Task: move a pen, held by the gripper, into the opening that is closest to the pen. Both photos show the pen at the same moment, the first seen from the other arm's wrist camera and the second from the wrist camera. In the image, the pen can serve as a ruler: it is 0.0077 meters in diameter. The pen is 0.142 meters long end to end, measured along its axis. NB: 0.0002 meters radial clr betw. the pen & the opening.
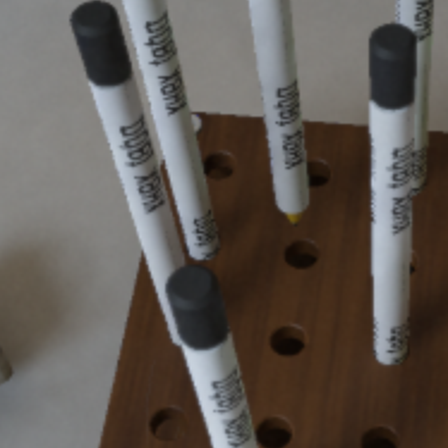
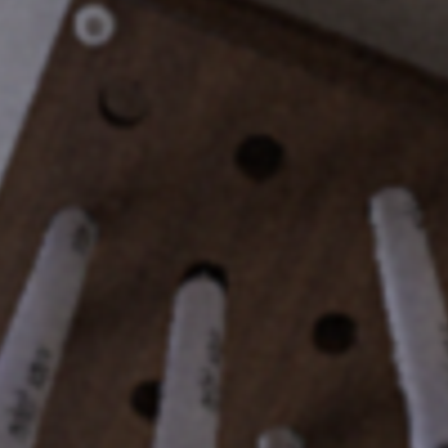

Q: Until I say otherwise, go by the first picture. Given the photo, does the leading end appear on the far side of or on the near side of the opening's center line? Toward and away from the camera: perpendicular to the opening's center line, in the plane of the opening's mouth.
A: Far side
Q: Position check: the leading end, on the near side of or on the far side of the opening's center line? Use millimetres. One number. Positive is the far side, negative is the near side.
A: 3.7
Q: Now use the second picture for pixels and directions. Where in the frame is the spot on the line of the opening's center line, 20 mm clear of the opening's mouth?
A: (201, 330)
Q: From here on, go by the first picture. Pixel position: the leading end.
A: (295, 225)
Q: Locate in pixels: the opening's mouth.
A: (301, 253)
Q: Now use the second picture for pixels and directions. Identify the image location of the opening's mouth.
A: (206, 283)
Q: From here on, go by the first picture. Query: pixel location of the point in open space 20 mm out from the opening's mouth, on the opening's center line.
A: (296, 206)
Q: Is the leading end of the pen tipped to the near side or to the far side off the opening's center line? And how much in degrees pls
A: 0 degrees
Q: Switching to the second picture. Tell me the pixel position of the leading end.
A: (203, 278)
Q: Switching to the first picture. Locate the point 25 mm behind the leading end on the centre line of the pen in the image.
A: (288, 162)
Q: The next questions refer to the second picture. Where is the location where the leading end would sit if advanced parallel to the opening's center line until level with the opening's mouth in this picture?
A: (205, 263)
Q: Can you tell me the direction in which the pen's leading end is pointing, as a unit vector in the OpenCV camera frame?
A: [0.06, -0.31, 0.95]
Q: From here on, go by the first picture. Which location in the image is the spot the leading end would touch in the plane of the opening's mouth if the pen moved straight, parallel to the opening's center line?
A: (297, 241)
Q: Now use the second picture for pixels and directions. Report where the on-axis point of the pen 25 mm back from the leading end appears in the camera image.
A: (197, 338)
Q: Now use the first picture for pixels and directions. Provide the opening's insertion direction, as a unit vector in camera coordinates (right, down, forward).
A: [0.00, 0.43, 0.90]
